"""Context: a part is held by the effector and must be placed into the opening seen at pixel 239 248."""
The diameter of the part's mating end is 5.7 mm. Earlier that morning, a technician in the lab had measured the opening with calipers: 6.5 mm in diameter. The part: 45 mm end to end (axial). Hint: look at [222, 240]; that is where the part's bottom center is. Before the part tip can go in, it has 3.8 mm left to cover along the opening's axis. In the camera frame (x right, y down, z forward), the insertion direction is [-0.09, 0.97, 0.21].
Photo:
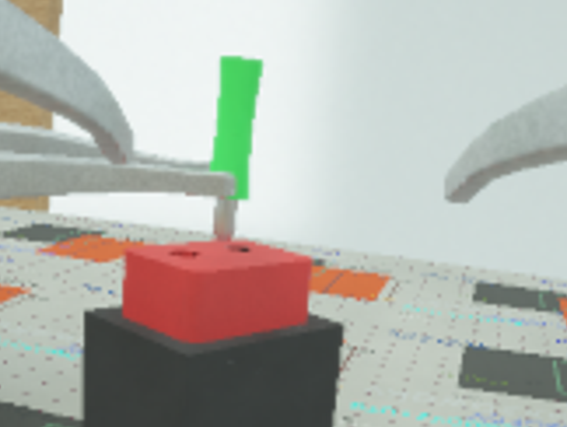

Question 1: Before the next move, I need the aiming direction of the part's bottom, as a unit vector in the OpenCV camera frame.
[-0.11, 0.99, 0.12]
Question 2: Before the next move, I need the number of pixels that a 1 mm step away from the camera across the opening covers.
0.7
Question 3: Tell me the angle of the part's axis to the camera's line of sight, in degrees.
85°
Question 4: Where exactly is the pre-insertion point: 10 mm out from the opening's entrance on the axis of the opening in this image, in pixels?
[242, 210]
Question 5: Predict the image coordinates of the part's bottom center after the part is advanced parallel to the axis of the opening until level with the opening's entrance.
[221, 255]
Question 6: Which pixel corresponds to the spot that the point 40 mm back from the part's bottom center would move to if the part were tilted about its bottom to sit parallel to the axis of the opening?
[235, 77]
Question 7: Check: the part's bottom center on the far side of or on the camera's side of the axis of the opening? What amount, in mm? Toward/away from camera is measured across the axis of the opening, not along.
Can't tell exactly from this view: somewhere between 25.0 mm to the camera's side and 3.0 mm to the camera's side. A closer look or another angle would help.
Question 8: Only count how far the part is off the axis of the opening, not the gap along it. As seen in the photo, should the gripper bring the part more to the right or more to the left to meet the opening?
It should bring it more to the right.
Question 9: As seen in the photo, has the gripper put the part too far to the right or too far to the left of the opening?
It has put it too far to the left.
